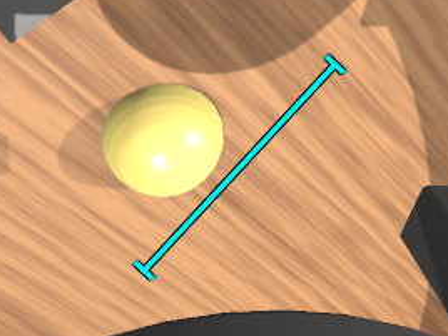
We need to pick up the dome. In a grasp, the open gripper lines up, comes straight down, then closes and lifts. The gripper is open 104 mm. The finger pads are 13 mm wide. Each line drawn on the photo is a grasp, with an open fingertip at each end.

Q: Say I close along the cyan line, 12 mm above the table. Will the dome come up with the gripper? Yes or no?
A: No
